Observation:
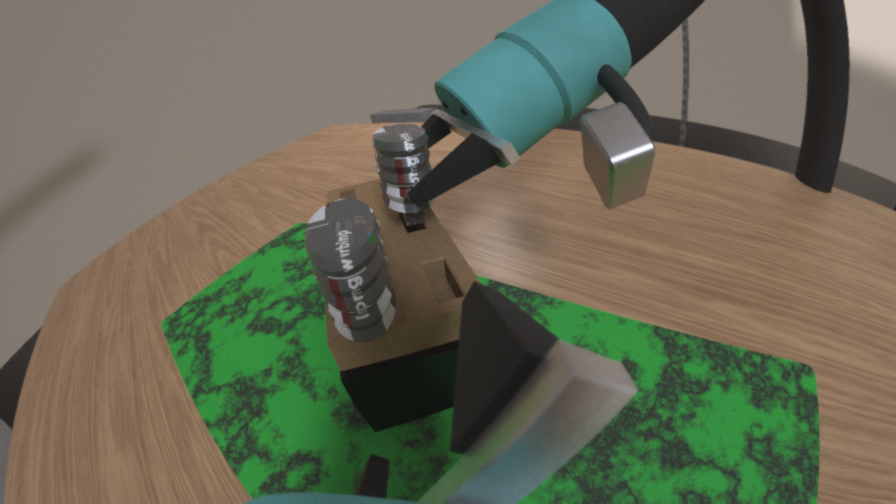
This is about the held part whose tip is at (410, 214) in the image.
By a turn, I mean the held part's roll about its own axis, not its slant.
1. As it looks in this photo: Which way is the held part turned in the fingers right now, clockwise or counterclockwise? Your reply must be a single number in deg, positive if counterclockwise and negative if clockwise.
0
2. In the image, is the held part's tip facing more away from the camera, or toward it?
away
